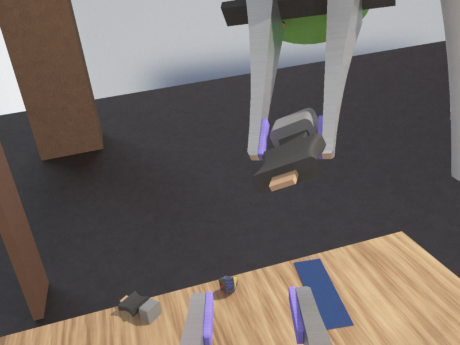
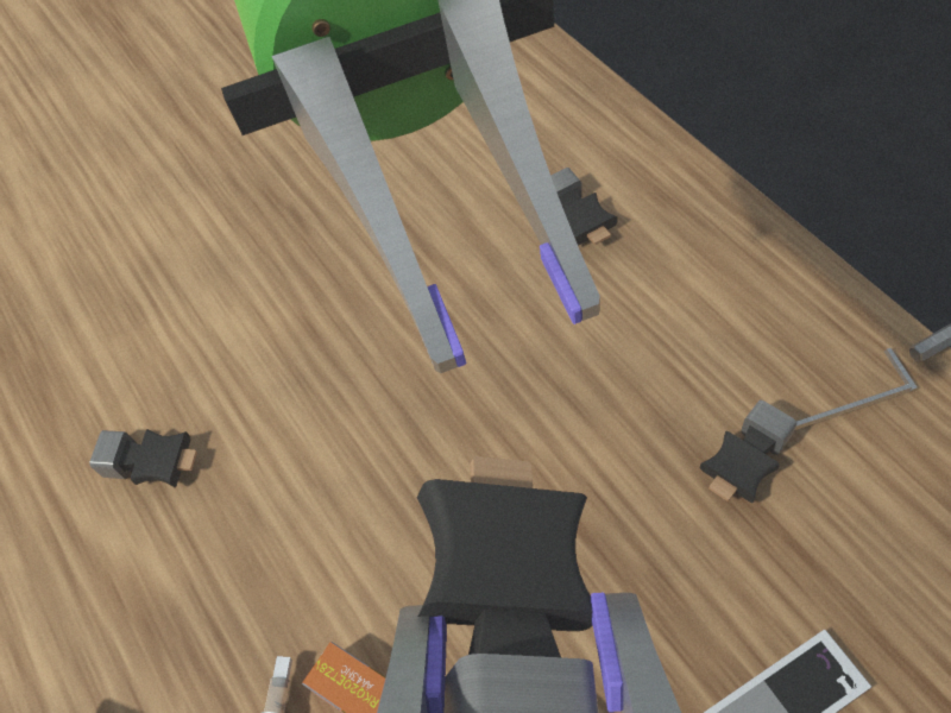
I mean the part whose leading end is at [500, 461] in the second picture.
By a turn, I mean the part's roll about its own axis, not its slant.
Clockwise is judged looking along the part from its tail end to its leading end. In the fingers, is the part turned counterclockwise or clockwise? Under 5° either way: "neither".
Clockwise
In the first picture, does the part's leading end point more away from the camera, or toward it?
Toward
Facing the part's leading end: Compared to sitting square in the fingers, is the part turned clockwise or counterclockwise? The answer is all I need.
Counterclockwise
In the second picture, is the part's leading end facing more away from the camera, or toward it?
Away
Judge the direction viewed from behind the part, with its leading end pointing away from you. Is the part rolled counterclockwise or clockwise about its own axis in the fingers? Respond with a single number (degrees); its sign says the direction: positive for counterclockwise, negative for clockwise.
-19
